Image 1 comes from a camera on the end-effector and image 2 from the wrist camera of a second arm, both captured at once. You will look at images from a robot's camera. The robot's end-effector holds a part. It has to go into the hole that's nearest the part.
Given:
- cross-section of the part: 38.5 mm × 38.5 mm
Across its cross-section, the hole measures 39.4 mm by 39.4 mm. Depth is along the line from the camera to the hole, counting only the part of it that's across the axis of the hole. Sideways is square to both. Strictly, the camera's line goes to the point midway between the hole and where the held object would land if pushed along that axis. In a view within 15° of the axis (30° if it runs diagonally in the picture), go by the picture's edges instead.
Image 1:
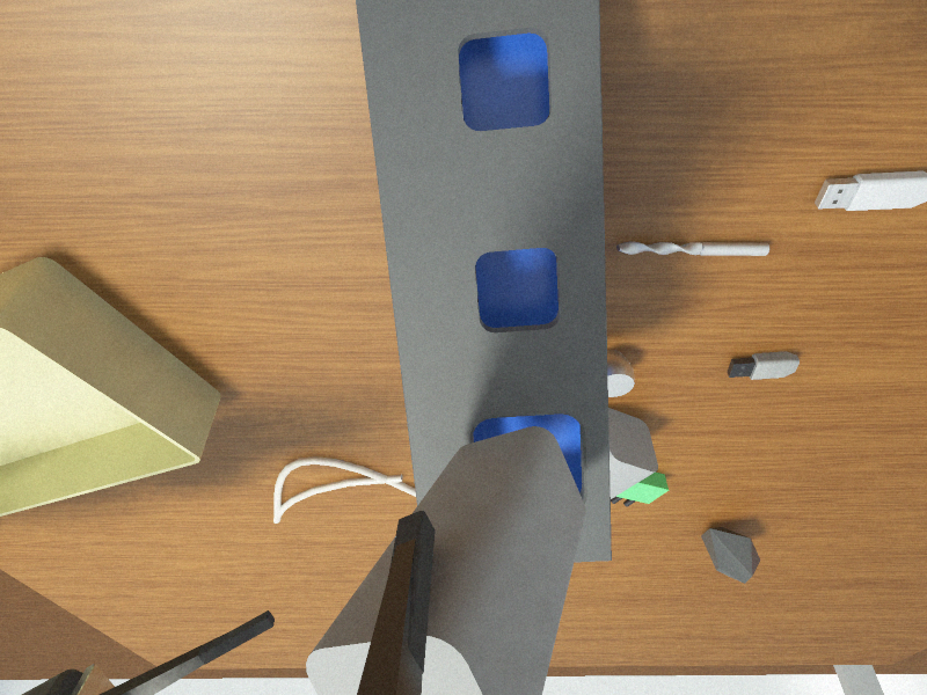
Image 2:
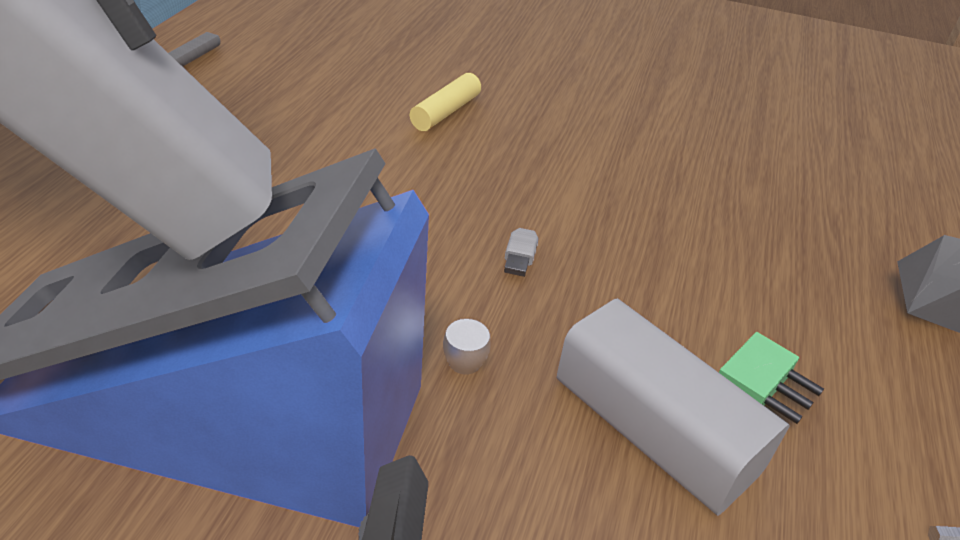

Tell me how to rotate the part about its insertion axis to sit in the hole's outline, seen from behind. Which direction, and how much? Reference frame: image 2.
Clockwise, 19.7 degrees
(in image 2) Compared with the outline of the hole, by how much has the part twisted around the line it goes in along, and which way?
Anticlockwise, 19.7°.
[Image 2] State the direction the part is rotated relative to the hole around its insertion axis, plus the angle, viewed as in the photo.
counterclockwise, 19.7°
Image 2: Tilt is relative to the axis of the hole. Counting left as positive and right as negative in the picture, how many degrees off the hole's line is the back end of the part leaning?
10.6°
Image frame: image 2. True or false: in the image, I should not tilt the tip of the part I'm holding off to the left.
False
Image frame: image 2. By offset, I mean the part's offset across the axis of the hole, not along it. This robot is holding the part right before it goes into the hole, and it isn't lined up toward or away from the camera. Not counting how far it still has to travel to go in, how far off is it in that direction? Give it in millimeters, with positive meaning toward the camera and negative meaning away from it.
+3 mm
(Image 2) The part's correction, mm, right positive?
3 mm
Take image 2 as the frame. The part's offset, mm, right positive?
-3 mm
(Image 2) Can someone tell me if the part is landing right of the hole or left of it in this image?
It's landing left of it.
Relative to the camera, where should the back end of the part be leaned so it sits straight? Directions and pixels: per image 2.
Away from the camera
